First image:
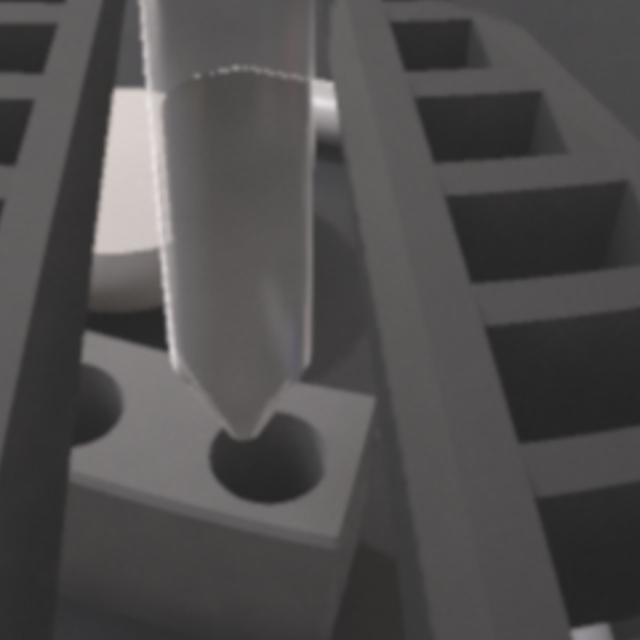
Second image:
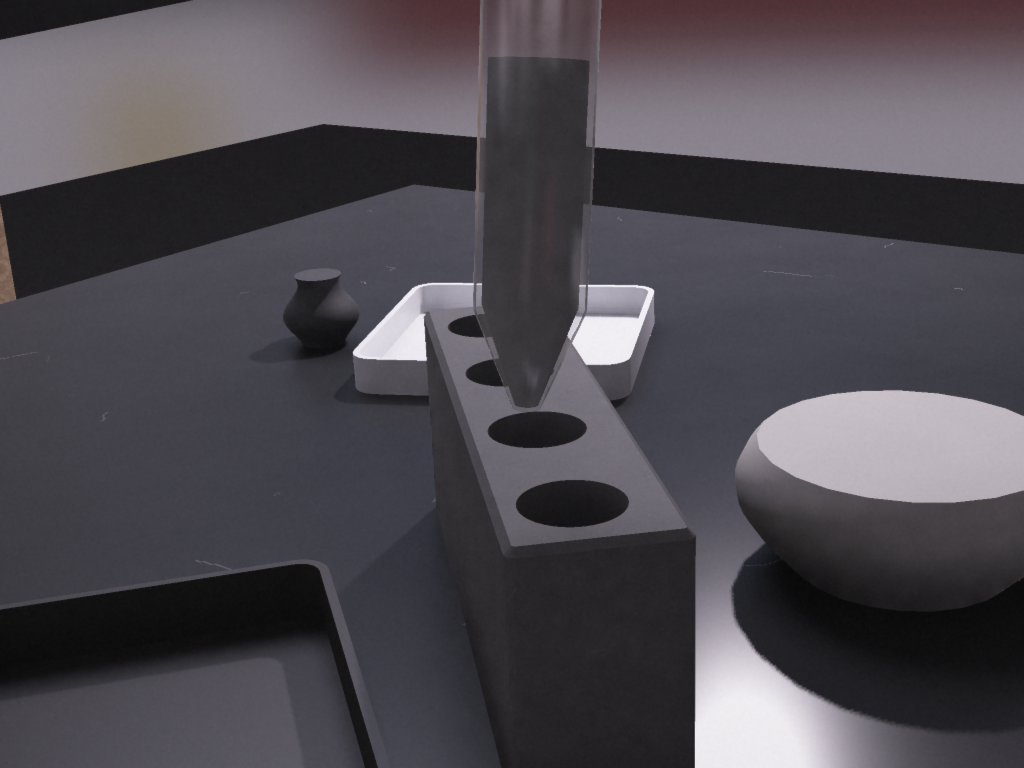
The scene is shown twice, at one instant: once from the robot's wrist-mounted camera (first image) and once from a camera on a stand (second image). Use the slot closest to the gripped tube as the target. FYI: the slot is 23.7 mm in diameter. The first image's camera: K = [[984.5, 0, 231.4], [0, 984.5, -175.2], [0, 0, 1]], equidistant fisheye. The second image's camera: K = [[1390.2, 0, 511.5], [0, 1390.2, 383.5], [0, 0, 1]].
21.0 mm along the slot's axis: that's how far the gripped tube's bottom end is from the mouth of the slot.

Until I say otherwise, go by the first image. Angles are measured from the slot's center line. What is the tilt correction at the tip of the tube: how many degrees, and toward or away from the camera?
5° away from the camera
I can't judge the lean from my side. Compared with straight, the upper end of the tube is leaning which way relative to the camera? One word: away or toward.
away
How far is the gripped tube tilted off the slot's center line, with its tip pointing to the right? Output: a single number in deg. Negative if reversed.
2
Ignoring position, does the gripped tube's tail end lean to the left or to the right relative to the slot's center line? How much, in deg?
Left, 2 degrees
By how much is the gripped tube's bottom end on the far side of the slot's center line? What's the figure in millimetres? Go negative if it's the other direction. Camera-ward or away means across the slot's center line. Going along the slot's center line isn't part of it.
-7.5
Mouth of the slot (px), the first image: [268, 456]
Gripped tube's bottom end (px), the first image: [244, 428]
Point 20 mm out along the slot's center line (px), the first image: [271, 399]
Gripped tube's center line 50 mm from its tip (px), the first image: [235, 215]
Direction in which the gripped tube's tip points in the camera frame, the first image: [0.03, 0.97, 0.25]
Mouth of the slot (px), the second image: [572, 502]
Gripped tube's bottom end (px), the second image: [526, 408]
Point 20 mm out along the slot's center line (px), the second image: [569, 413]
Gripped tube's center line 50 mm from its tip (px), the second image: [535, 163]
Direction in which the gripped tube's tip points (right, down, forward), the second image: [-0.03, 0.96, 0.27]
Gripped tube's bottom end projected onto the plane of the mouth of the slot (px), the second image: [530, 501]
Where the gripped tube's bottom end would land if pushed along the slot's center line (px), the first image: [243, 486]
